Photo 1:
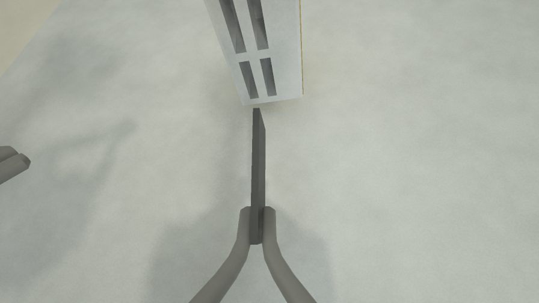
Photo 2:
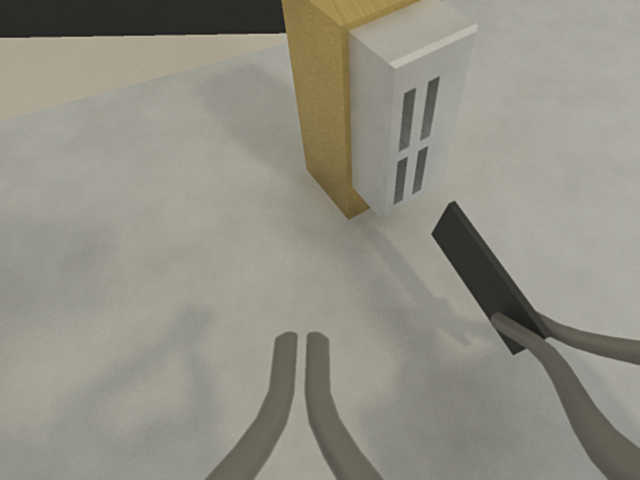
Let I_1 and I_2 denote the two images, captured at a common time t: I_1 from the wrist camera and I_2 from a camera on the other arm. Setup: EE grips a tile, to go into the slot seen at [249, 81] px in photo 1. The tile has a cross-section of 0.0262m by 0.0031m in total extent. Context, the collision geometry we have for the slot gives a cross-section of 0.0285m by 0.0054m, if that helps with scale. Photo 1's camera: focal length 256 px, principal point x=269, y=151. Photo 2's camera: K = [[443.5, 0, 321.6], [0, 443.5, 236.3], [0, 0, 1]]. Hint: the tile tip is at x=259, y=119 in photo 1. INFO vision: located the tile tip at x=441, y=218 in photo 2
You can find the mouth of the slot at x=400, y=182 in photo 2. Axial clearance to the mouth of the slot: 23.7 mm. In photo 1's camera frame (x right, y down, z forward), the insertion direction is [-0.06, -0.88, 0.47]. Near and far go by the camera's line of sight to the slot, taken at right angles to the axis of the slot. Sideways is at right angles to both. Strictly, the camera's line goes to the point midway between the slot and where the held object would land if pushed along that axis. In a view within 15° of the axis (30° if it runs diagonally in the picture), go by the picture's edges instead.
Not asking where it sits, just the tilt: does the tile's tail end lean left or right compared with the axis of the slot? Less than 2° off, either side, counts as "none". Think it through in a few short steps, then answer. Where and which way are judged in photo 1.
Tip at x=259, y=119
50 mm back along its center line: x=258, y=221
If it were straight, that would be at x=265, y=218
The difference has a component of 6.9 px left
At about 2.32 px/mm, that's 6.9 / 2.32 = 3.0 mm
Its tail end leans asin(3.0 / 50) = 3° that way, so its tip points right
Answer: Left
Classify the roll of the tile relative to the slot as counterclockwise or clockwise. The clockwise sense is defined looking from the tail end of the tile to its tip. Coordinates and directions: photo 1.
Clockwise
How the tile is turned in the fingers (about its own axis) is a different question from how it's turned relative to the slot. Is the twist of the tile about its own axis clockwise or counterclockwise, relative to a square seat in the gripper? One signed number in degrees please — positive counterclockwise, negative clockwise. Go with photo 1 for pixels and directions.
5
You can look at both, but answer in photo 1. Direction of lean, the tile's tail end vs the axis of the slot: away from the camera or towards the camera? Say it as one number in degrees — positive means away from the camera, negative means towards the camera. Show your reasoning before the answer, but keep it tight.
If it were straight, the tile would be seen about 55° from end-on
It's seen about 65° from end-on
Its tail end leans 65 - 55 = 10° away from the camera, so its tip points towards the camera
Answer: 10
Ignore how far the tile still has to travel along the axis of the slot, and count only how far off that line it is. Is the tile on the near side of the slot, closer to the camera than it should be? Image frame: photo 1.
No
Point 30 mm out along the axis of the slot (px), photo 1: x=251, y=127
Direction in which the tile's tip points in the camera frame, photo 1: [0.00, -0.95, 0.31]
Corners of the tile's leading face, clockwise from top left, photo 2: x=448, y=202, x=454, y=200, x=436, y=231, x=430, y=233
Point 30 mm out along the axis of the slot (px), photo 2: x=445, y=228
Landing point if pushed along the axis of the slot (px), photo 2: x=406, y=182
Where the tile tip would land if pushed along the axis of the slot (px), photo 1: x=257, y=84
